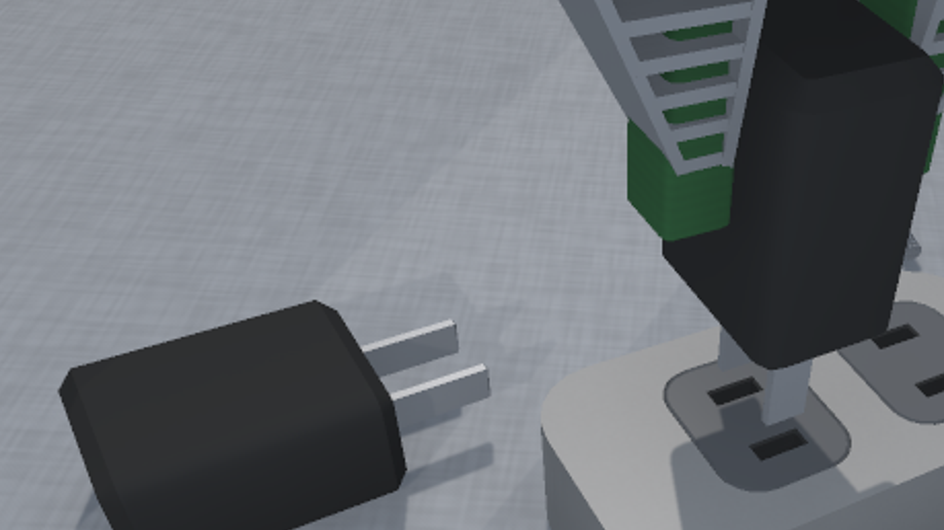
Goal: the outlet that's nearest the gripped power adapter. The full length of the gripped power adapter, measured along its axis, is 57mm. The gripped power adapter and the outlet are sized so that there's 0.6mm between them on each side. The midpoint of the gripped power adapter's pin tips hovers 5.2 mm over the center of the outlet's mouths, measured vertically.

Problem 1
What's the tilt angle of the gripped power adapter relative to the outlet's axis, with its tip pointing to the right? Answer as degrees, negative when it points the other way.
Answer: 0.0

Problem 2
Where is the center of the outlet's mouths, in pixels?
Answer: (756, 417)

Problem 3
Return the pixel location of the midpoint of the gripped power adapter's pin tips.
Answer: (759, 390)

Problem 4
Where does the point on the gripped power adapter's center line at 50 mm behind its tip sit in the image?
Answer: (799, 75)

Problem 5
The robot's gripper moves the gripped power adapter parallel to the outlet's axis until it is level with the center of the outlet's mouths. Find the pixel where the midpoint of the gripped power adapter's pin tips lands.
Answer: (756, 415)

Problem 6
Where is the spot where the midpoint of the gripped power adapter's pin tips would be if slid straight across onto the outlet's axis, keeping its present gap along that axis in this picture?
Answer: (759, 392)
